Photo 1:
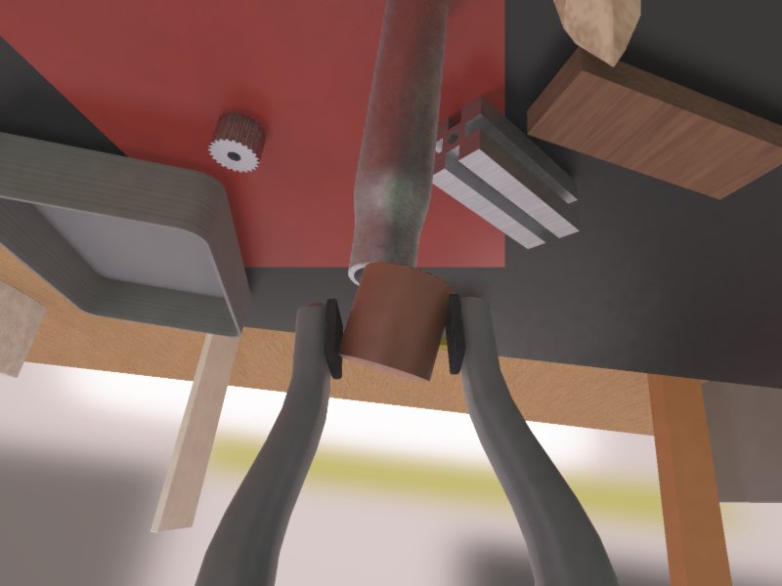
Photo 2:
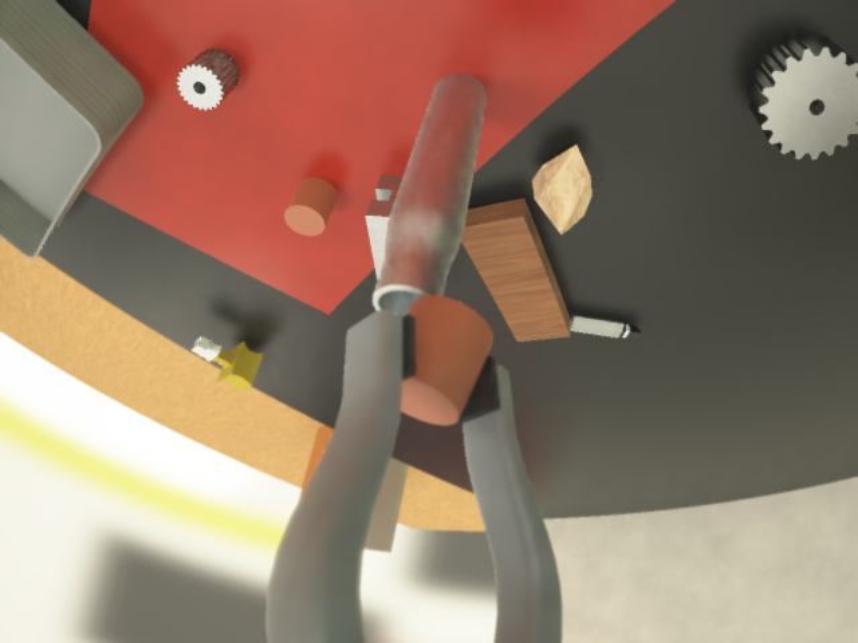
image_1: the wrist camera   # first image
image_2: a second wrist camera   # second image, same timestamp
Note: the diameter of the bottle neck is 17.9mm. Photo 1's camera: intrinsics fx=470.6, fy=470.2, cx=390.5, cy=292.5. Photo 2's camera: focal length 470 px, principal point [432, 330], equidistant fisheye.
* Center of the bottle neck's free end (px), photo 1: [381, 279]
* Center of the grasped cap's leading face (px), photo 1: [409, 279]
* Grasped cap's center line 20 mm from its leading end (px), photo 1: [385, 359]
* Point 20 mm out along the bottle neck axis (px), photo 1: [371, 351]
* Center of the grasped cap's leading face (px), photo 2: [451, 325]
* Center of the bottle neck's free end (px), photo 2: [405, 307]
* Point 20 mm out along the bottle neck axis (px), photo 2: [388, 376]
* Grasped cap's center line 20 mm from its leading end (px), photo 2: [417, 391]
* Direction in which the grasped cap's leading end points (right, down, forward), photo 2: [0.41, -0.77, 0.50]
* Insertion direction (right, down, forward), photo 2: [0.17, -0.83, 0.53]
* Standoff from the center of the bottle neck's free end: 4.2 mm
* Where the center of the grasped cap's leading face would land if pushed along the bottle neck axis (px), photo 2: [453, 311]
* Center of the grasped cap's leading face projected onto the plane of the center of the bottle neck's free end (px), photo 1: [410, 264]

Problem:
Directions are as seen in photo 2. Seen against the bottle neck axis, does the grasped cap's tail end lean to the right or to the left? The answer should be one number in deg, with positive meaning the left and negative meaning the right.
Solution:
14.4

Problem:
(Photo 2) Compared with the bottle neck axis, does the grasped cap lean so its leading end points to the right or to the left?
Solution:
Right

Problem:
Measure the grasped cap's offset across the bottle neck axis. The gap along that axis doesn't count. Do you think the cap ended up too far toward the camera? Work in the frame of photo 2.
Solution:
Yes

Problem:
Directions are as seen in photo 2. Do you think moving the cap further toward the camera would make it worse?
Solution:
Yes

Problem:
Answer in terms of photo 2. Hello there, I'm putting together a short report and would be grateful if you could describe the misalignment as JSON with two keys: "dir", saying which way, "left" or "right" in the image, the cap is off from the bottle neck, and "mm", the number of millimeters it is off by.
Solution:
{"dir": "right", "mm": 12.3}

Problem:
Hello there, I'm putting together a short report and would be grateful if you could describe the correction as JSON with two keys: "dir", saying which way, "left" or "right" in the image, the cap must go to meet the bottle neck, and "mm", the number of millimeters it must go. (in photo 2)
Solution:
{"dir": "left", "mm": 12.3}

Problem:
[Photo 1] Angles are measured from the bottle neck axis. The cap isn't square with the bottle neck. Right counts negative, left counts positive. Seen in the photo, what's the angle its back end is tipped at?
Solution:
9.7°

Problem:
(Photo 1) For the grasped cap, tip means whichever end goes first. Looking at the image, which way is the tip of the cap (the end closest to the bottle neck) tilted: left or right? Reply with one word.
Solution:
right
